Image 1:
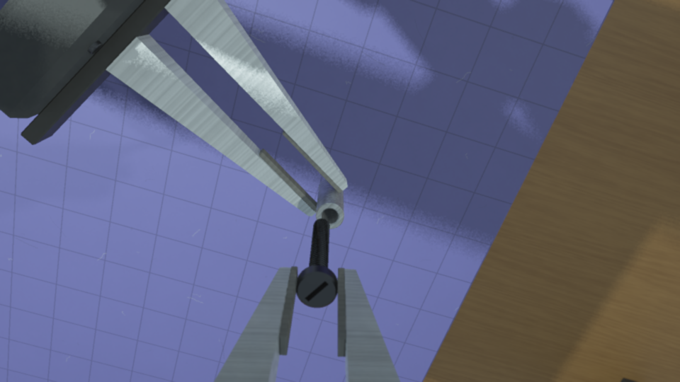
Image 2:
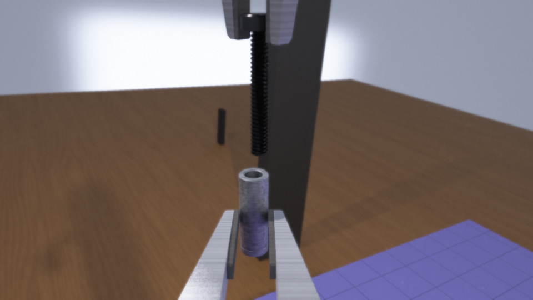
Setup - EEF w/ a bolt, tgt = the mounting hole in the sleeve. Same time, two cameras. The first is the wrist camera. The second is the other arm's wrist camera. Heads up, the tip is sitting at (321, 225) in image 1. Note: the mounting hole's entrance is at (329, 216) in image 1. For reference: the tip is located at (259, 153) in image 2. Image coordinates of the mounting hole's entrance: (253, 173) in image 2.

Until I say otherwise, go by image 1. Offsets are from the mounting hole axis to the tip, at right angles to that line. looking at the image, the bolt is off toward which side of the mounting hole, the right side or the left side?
the left side
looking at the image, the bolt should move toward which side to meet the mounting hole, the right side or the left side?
the right side
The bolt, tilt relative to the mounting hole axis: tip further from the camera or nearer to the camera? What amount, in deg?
0 degrees
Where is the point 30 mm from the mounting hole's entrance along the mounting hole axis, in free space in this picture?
(328, 253)
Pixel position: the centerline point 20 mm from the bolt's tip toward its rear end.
(319, 251)
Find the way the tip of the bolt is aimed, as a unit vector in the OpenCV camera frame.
[0.00, -0.35, 0.94]
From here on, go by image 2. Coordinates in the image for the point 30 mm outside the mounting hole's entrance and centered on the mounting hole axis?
(252, 88)
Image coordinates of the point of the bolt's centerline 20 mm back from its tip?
(259, 94)
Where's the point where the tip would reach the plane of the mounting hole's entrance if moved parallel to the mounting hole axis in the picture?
(259, 176)
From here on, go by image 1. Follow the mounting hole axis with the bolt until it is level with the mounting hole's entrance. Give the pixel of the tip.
(322, 216)
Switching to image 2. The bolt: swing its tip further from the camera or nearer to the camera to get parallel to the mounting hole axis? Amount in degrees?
0 degrees
